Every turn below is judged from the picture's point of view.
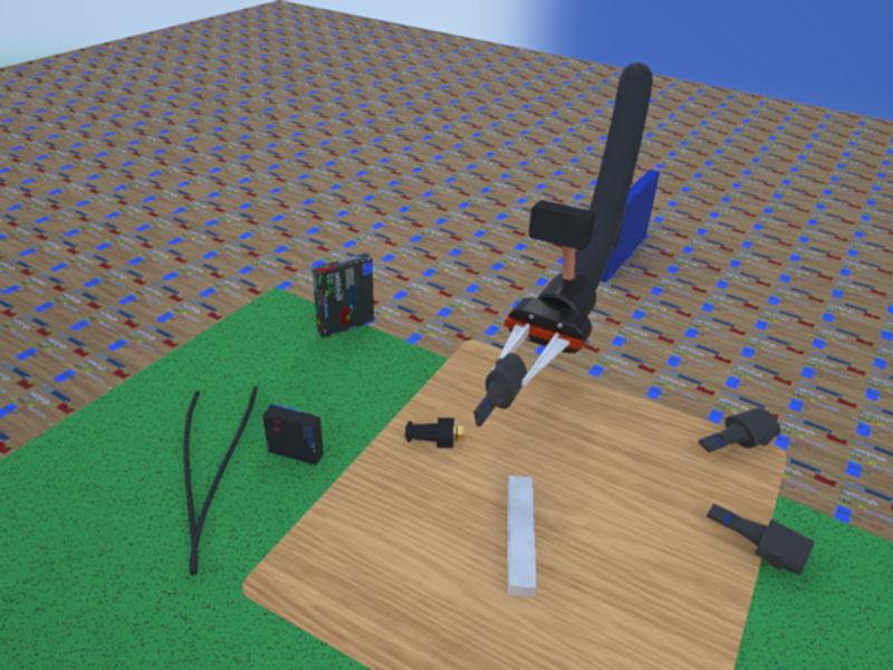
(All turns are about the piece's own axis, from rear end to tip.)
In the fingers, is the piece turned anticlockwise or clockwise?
anticlockwise
